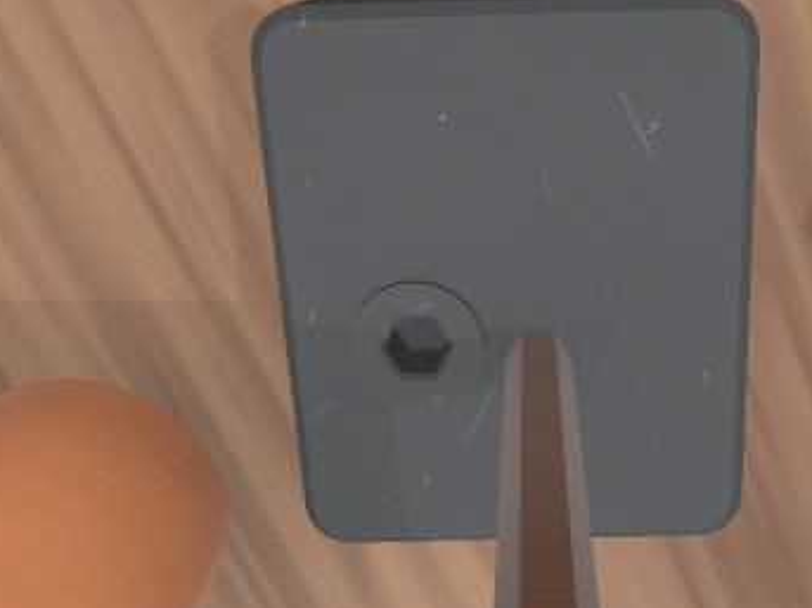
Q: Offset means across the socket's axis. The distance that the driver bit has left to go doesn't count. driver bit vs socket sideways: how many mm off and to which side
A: 13.6 mm, right
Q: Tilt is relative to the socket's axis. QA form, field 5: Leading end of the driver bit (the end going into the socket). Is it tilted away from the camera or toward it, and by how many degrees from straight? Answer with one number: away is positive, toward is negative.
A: 2°
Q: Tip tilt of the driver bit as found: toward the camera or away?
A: As found, the tip is tilted 2° away from the camera.
